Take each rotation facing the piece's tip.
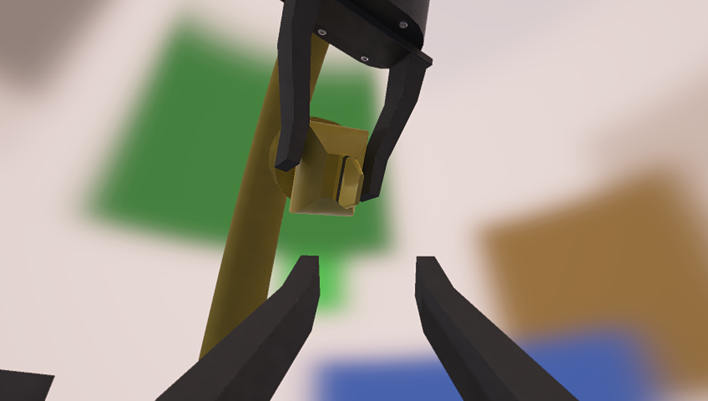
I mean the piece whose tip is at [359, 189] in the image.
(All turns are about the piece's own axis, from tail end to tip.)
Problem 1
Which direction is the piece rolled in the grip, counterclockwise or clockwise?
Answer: counterclockwise
